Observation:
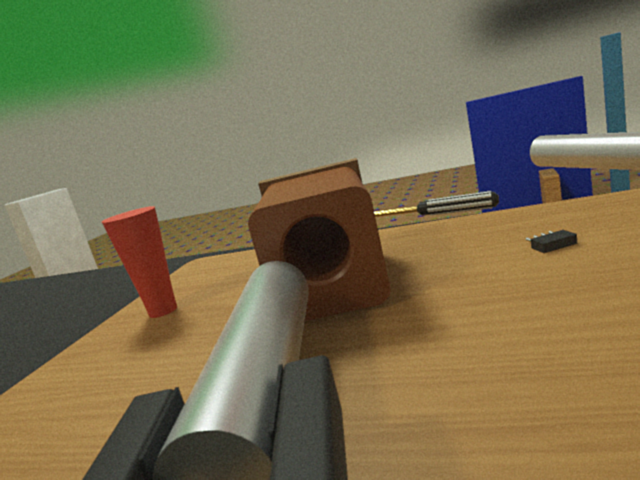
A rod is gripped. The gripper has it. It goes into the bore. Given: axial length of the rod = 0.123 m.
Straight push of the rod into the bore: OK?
No. Swing the rod's tail end 2° right, pivoting on its leading end. Shift the rod 17 mm right and 19 mm toward the camera. Then slide it straight in.
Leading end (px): x=278, y=290
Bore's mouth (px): x=316, y=250
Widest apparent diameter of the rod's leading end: 61 px
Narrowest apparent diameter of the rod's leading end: 56 px
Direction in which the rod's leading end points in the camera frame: [0.03, -0.27, 0.96]
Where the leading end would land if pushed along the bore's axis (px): x=279, y=281
